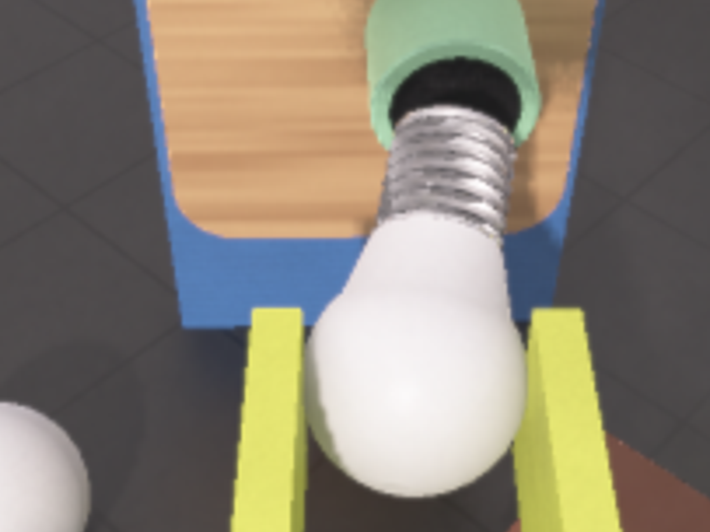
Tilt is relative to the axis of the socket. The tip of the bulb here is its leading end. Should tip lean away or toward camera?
away
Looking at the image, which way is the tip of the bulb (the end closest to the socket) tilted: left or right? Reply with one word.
right
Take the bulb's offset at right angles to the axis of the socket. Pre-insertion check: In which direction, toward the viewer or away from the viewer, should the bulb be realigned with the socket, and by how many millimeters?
Toward the viewer, 0.8 mm
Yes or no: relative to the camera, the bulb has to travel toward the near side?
Yes
